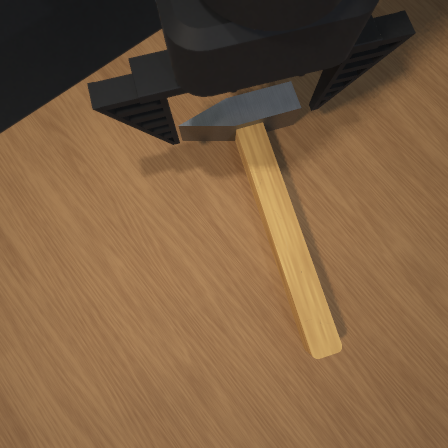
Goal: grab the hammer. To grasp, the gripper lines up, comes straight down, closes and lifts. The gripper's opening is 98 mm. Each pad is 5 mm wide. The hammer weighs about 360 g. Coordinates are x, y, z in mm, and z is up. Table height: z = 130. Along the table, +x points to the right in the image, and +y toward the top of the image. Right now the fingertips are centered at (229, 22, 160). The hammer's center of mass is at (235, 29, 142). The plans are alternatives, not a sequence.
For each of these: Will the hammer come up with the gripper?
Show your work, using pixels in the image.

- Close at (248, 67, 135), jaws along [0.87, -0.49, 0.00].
Open fingertips: (213, 65) and (317, 116)
Their height above the table: 5 mm
Way in: clear.
The fingers overlap it by 19 mm from their tips.
They meet a corner or a slope.
That's too steep for friction to hold.
Answer: No.

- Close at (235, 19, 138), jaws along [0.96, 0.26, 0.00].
Open fingertips: (191, 157) and (309, 127)
Their height above the table: 8 mm
Way in: clear.
The fingers overlap it by 10 mm from their tips.
Width at the pads: 20 mm
Once gripped, the pads press on it head-on.
Weight: about 360 g
Center of mass: (251, 127), 11 mm horizontally from the middle of where it's gripped
The pads can hold that.
Answer: Yes.
